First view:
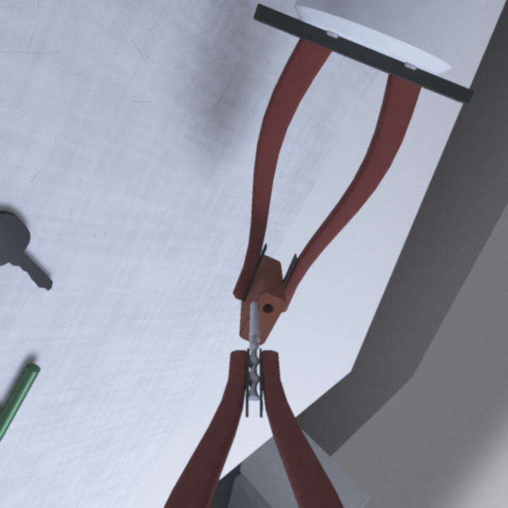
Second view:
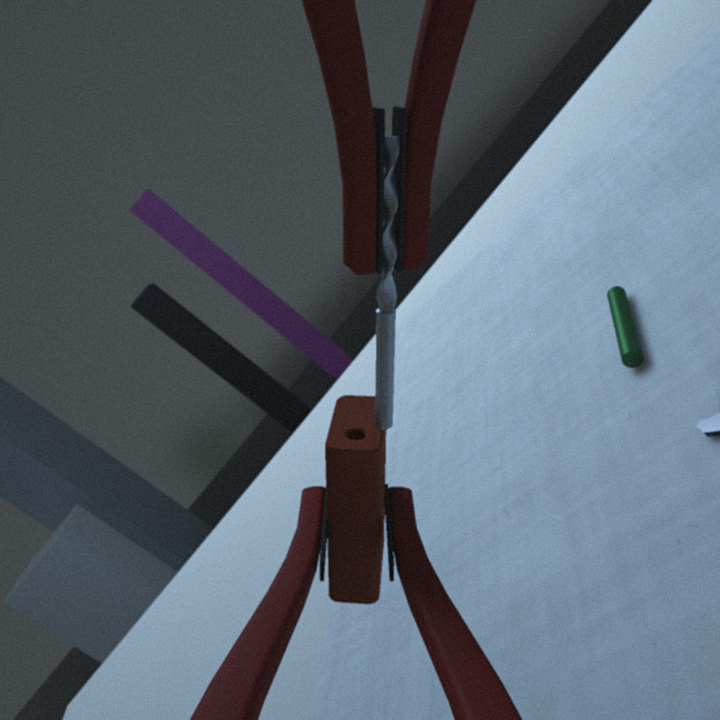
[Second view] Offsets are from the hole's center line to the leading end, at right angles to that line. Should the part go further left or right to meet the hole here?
left
